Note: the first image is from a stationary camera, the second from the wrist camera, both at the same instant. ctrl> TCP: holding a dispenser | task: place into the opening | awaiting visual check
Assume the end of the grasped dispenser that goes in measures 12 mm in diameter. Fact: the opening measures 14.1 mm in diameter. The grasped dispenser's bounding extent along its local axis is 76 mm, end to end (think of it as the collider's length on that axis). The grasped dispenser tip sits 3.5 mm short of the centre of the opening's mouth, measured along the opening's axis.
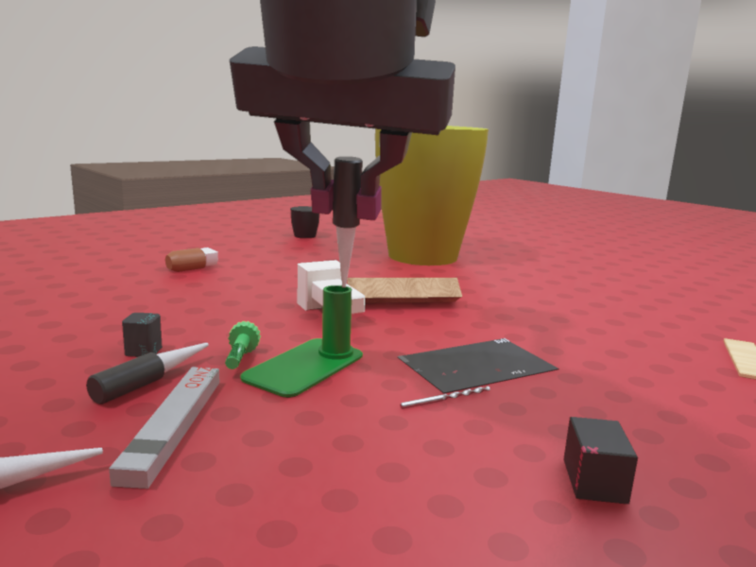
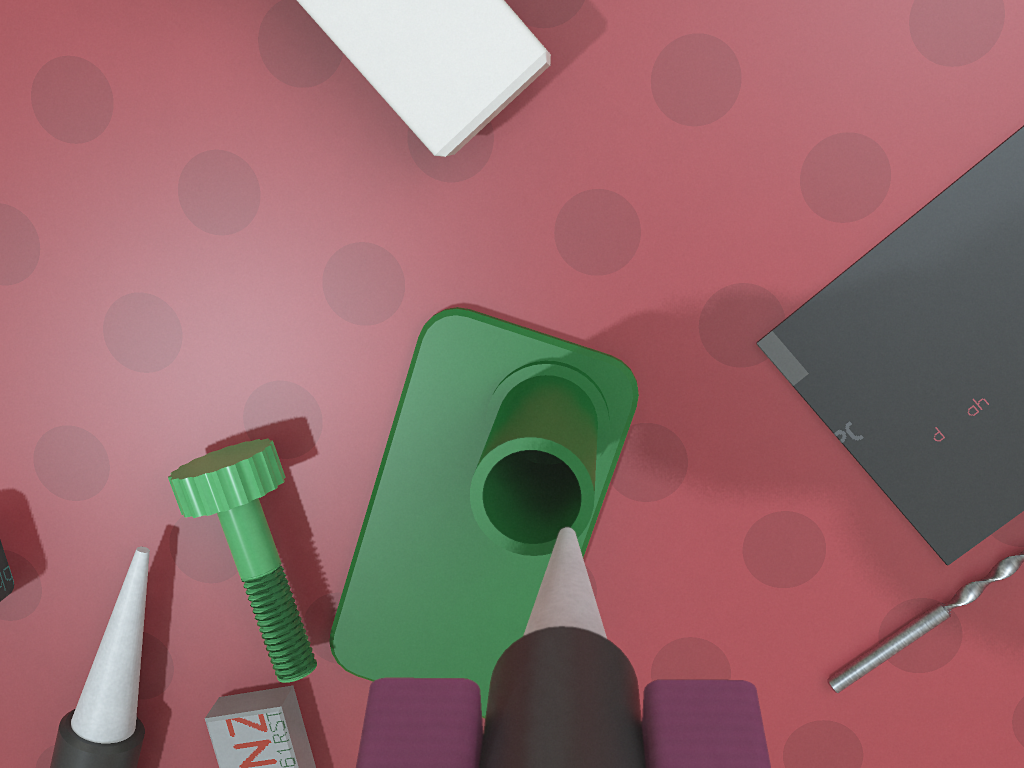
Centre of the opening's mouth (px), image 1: (337, 288)
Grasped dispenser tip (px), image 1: (343, 286)
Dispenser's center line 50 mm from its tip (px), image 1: (346, 204)
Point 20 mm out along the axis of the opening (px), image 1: (338, 256)
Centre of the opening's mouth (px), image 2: (531, 497)
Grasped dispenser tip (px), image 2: (567, 535)
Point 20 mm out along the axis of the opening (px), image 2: (520, 549)
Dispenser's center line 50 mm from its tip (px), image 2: (562, 756)
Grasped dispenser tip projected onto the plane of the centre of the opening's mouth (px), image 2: (568, 526)
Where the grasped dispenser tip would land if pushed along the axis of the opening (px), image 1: (343, 291)
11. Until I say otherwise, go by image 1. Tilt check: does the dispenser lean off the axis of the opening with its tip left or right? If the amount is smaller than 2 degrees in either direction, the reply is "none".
none
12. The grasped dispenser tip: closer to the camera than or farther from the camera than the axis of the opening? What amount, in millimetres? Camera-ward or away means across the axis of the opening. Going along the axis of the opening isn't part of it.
Closer, 5.6 mm
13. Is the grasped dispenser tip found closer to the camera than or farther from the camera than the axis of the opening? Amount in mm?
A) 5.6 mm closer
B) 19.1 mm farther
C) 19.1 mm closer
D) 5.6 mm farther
A
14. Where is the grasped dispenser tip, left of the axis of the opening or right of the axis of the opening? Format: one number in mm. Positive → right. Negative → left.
3.7
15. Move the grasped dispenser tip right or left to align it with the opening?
Left
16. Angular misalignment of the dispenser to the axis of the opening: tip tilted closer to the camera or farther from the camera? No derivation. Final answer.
Farther
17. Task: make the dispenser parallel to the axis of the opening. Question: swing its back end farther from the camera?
Yes
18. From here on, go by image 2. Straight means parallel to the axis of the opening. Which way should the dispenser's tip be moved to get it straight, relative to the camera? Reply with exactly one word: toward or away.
away
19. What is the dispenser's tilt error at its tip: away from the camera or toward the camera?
The tip is off by 4° toward the camera.
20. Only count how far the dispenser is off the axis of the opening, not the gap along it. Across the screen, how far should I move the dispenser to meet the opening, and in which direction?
5.8 mm to the left
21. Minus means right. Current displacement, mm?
-5.8 mm
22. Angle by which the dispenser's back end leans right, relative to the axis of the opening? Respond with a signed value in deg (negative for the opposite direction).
2
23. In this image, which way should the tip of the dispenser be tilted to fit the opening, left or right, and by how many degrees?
Right, 2 degrees
